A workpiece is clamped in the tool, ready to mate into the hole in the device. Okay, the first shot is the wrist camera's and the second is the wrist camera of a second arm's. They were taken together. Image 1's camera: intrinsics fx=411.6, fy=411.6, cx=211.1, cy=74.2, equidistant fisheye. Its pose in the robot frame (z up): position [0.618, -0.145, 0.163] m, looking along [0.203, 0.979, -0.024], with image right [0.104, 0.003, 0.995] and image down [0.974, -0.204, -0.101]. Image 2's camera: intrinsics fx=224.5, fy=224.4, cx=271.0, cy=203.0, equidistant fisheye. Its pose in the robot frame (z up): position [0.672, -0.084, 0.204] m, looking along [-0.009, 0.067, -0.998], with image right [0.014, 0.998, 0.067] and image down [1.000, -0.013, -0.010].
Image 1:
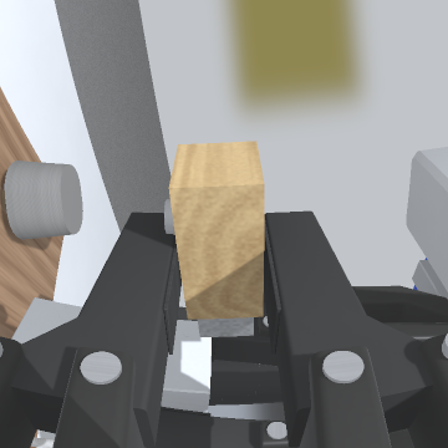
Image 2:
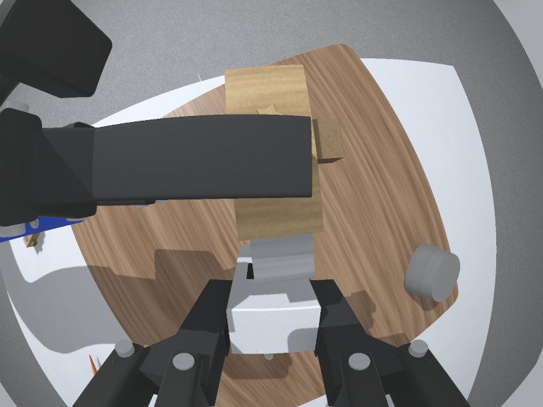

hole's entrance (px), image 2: (265, 270)

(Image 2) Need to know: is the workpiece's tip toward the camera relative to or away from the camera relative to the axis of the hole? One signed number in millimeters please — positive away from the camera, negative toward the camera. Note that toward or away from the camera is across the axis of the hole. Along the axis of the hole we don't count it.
-24.0

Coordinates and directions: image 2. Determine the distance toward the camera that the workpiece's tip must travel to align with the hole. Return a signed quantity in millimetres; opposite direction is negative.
-24.0
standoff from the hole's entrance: 11.5 mm

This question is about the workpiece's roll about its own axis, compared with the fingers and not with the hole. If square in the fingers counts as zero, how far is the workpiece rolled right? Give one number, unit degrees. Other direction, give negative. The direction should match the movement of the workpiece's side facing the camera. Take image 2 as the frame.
0

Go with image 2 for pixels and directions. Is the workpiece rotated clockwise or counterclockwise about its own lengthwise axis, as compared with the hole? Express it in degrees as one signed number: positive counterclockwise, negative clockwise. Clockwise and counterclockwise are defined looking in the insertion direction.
0
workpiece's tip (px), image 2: (282, 272)
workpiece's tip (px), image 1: (226, 318)
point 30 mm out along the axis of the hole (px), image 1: (108, 251)
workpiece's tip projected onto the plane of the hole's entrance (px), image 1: (222, 350)
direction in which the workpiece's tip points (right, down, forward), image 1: [0.06, 0.95, 0.29]

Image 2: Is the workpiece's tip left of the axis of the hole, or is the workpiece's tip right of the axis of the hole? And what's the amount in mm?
right, 4.3 mm

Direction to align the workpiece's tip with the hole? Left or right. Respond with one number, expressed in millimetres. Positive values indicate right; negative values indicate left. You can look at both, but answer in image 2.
-4.3
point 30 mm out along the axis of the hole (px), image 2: (264, 176)

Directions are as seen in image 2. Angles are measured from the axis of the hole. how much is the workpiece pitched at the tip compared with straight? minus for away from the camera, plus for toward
+7°

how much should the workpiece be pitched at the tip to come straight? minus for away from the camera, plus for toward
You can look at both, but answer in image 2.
-7°

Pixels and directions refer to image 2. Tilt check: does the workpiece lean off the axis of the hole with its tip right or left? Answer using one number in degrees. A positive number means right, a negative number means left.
+6
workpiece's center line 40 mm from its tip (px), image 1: (216, 163)
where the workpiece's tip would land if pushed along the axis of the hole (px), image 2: (281, 315)
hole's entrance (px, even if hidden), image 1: (117, 349)
